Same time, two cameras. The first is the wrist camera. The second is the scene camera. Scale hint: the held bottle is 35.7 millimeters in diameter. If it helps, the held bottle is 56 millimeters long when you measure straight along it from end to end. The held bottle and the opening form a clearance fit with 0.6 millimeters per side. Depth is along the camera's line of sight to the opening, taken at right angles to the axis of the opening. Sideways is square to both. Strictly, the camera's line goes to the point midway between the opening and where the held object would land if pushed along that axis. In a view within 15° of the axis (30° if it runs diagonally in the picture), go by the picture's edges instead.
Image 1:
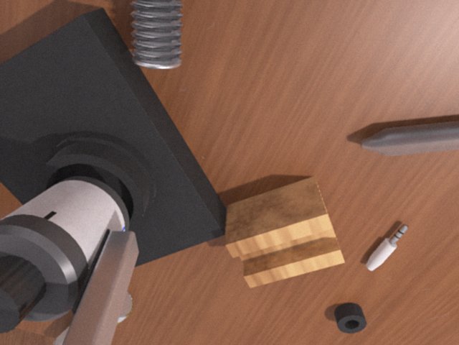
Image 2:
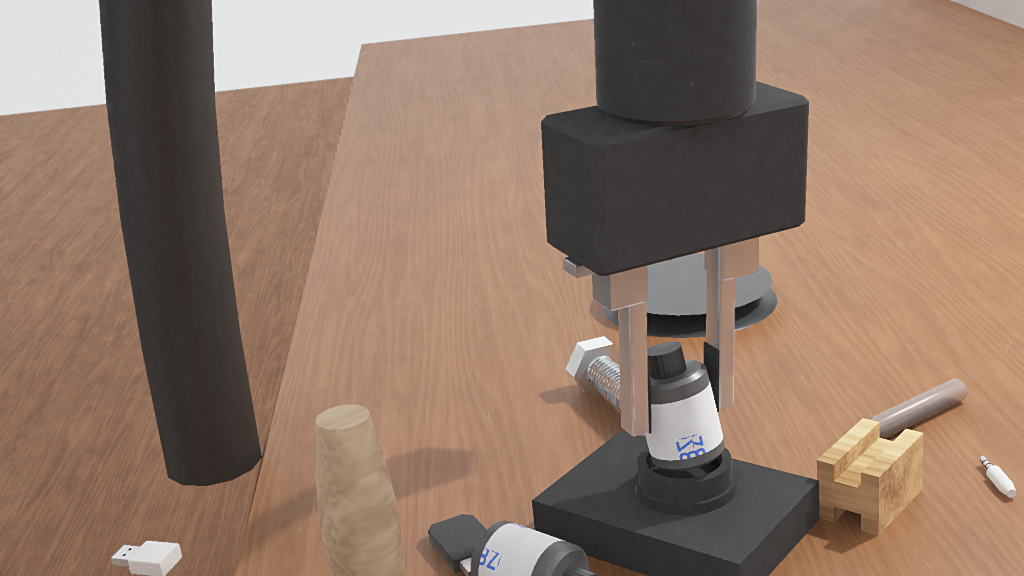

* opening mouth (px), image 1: [90, 201]
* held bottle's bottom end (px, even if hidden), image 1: [90, 213]
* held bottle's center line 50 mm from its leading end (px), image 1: [4, 293]
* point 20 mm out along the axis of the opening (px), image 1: [70, 232]
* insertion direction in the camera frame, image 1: [0.03, -0.52, 0.86]
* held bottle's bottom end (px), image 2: [689, 456]
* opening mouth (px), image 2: [684, 459]
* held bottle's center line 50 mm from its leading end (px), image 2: [665, 360]
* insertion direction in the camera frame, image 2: [0.10, 0.93, 0.36]
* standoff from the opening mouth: 3.4 mm
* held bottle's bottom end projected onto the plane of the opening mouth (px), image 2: [689, 462]
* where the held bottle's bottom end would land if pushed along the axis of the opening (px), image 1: [93, 209]
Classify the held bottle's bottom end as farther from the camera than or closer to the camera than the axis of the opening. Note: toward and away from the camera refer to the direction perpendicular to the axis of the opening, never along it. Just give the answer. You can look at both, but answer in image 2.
closer
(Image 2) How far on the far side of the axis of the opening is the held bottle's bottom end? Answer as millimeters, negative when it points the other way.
-3.2
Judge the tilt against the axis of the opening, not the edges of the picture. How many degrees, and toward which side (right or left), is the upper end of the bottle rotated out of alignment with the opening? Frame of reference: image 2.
10° to the left
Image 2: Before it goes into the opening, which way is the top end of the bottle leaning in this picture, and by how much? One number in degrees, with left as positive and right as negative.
10°
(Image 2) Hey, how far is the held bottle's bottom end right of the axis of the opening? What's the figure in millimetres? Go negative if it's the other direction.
2.6
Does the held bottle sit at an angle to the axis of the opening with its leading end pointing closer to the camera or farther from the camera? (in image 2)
closer
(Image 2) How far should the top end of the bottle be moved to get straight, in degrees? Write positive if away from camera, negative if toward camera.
-6°
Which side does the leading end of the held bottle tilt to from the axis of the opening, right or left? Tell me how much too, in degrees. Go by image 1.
right, 10°
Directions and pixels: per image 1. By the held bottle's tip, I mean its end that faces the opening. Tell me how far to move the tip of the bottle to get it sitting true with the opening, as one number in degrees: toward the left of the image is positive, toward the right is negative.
10°
